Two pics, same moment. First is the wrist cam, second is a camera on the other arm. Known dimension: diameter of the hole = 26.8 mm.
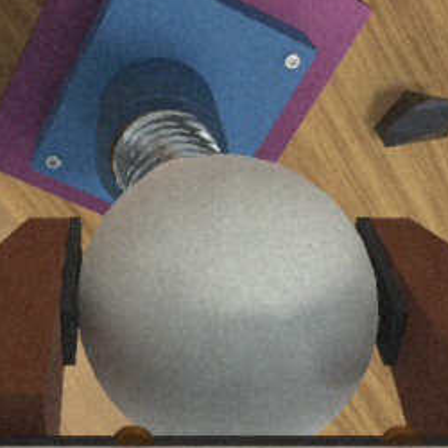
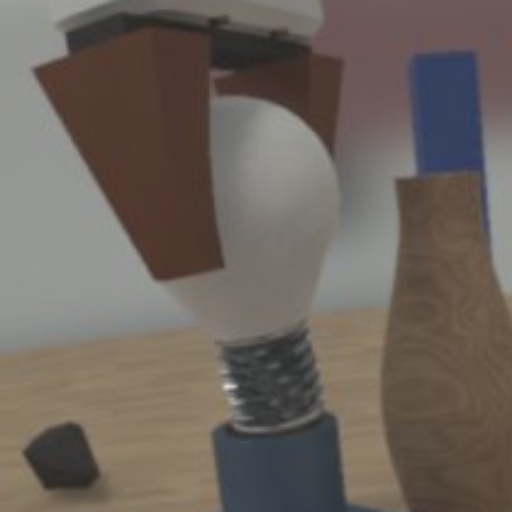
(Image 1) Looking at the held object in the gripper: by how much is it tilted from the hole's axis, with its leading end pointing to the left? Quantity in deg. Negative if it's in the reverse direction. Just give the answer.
8
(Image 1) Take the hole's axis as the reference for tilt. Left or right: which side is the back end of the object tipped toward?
Right
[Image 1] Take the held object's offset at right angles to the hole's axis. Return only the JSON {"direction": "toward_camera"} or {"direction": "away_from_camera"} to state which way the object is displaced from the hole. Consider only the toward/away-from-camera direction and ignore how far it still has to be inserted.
{"direction": "toward_camera"}
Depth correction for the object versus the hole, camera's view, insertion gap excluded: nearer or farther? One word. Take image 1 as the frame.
farther
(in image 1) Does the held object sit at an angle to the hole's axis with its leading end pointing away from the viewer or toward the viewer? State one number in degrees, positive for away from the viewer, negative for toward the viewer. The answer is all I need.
-4
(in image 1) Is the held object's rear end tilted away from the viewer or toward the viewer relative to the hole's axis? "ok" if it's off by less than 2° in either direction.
Away
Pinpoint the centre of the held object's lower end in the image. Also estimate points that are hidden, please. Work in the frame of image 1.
x=163, y=154
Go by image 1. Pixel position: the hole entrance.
x=161, y=158
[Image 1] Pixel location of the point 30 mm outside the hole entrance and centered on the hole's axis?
x=168, y=218
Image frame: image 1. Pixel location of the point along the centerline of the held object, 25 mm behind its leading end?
x=185, y=207
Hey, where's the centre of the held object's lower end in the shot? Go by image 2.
x=280, y=417
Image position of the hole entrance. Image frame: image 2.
x=273, y=424
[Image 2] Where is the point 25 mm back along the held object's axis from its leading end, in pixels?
x=259, y=327
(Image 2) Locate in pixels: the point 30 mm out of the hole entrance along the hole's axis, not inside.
x=260, y=312
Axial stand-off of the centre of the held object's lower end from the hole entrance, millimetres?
1.9 mm
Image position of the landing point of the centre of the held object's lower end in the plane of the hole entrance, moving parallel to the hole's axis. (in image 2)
x=280, y=424
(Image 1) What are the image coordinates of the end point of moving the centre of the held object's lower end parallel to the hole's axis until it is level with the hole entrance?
x=162, y=151
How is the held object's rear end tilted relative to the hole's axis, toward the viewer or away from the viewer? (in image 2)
Toward
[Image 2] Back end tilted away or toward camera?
toward
